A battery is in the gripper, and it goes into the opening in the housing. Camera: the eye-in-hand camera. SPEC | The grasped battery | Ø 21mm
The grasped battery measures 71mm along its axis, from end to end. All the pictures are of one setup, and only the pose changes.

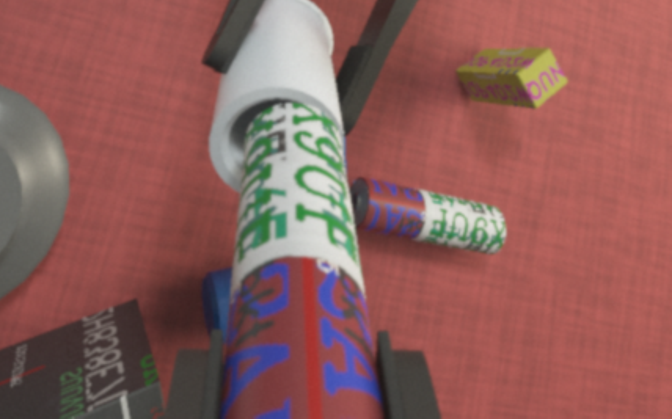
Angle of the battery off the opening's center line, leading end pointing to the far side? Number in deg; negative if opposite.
0.0

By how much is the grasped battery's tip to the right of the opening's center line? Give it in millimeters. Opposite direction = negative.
4

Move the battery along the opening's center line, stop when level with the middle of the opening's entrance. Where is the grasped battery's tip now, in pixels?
(292, 139)

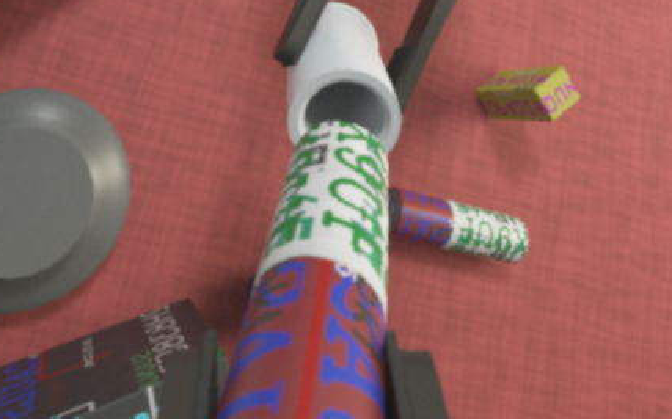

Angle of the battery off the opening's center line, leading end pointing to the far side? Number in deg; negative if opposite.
2.3

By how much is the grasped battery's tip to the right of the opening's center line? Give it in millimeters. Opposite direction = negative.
-3

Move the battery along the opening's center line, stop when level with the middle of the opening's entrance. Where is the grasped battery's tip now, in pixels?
(329, 104)

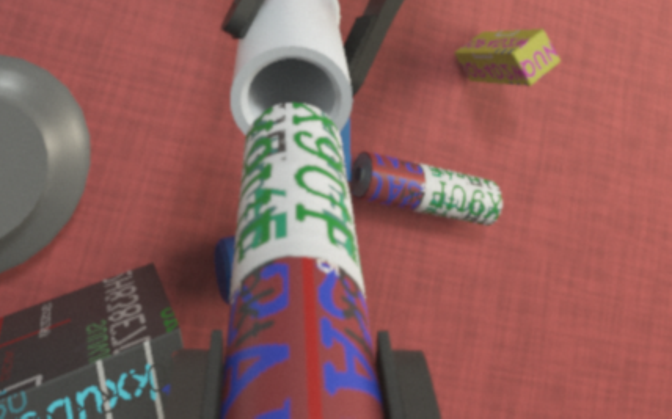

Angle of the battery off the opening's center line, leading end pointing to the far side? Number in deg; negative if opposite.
0.0

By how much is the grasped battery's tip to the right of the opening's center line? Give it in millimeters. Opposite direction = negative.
0

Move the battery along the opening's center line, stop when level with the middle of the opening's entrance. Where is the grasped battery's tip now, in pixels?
(291, 100)
